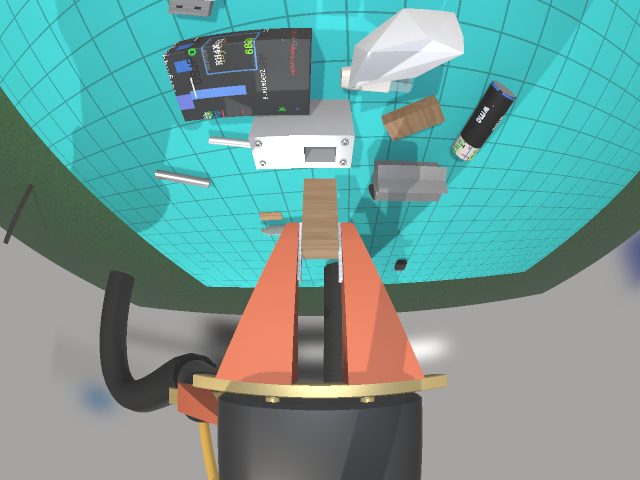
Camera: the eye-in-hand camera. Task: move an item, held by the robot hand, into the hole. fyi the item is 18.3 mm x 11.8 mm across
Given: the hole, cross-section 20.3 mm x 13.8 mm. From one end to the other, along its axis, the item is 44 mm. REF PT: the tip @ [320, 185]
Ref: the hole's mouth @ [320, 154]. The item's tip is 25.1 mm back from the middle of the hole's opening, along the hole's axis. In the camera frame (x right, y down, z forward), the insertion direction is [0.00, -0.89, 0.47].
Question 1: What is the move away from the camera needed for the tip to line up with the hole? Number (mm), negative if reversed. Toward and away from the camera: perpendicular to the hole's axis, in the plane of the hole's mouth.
-0.9

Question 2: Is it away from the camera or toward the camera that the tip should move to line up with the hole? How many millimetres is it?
Toward, 0.9 mm

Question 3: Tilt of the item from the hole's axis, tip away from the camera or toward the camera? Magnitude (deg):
0°

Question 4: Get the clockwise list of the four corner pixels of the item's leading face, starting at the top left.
[303, 178], [336, 178], [335, 191], [304, 191]

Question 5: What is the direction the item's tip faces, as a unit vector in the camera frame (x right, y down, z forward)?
[0.00, -0.89, 0.47]

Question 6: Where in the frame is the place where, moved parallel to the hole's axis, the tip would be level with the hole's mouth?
[320, 155]

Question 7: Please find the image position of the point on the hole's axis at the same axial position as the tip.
[320, 184]

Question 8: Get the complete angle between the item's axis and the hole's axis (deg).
0°

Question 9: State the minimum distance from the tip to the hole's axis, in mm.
0.9 mm
